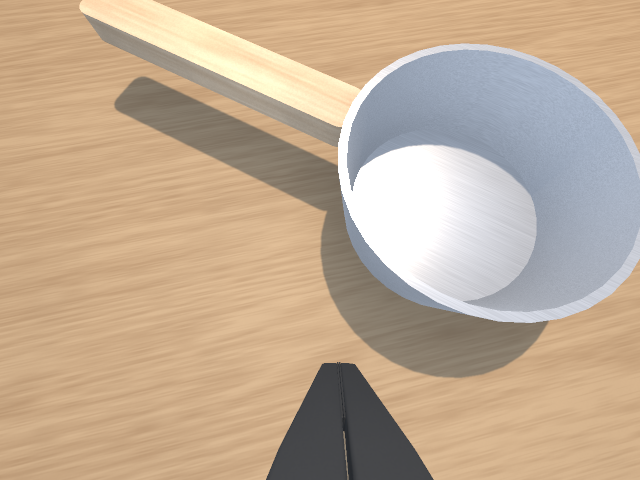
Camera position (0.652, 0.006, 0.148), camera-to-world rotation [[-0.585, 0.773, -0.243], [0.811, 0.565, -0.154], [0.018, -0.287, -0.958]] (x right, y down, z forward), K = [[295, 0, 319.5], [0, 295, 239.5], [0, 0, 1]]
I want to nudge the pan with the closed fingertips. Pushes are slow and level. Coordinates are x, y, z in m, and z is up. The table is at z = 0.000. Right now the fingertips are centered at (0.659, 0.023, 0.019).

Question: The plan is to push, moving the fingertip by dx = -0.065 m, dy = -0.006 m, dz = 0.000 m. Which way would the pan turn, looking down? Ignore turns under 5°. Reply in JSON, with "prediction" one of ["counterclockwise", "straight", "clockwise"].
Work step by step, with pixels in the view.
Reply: The push goes from (338, 368) to (408, 235).
In the view, it goes mostly up.
The center of mass is at (432, 184).
The push's line passes through the center of mass.
Pushing up, through the center of mass, slides it with almost no turn.
Answer: {"prediction": "straight"}

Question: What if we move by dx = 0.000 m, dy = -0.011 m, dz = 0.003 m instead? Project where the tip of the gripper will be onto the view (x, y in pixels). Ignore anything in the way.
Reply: (315, 351)
